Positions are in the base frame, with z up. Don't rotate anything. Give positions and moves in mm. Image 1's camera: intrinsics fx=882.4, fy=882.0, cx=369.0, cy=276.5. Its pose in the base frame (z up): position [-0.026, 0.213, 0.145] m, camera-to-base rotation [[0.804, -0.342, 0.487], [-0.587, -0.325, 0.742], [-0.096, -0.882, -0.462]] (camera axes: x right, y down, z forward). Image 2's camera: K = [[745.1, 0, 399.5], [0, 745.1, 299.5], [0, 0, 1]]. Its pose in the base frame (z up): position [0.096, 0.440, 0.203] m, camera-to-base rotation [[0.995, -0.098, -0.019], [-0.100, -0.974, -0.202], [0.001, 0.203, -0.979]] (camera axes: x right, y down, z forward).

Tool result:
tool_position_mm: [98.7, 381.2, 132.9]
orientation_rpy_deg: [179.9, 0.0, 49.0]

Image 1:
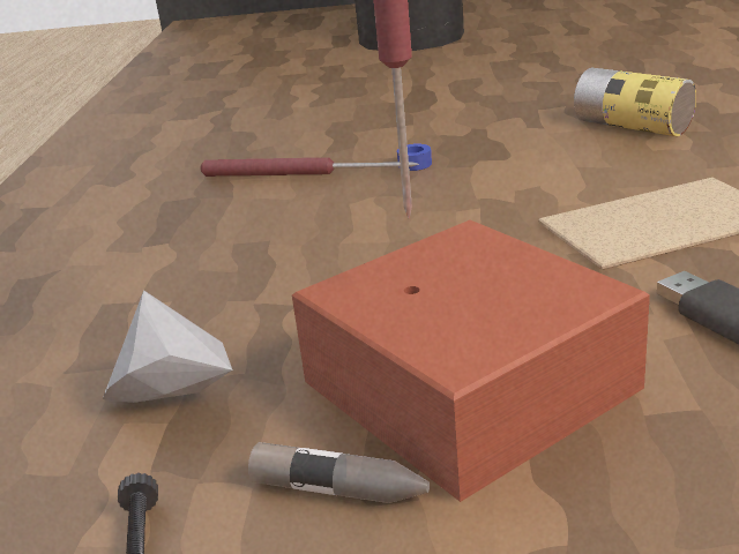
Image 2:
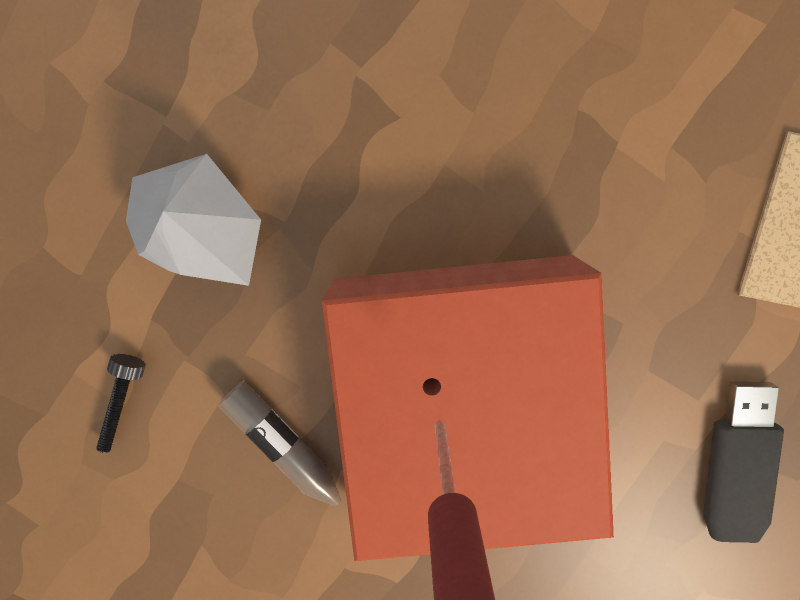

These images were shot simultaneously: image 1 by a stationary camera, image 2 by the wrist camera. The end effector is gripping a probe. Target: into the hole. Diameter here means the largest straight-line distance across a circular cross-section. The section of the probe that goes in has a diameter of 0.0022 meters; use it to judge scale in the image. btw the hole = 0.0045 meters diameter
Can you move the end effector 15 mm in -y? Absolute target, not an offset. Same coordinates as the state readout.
[98.7, 366.2, 132.9]

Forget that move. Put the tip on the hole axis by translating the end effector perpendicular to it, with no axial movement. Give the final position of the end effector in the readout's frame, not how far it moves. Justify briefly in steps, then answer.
Now at [98.7, 381.2, 132.9]
Move by [-0.5, 0.6, 0.0]
x: 98.7 - 0.5 = 98.2
y: 381.2 + 0.6 = 381.8
z: 132.9 + 0.0 = 132.9
Answer: [98.2, 381.8, 132.9]
